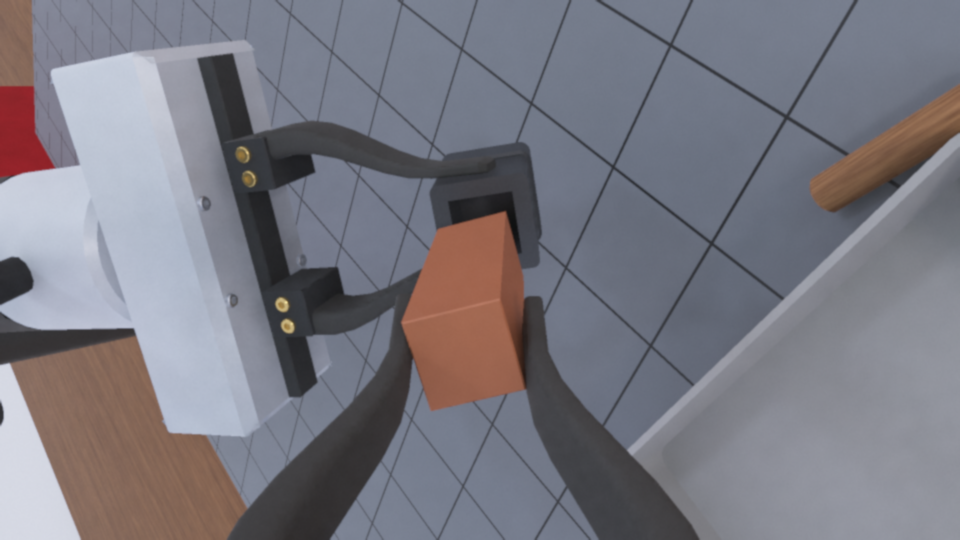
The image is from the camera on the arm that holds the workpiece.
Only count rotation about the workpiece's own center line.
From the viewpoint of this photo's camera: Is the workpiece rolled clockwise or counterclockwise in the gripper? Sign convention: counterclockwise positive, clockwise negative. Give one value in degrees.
16.7

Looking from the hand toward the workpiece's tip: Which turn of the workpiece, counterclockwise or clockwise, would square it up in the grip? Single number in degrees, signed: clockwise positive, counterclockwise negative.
16.7

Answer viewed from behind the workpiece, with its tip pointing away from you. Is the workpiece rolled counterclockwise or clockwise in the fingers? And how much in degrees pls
16.7° counterclockwise

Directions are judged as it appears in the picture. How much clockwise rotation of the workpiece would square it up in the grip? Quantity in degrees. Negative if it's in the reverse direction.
16.7
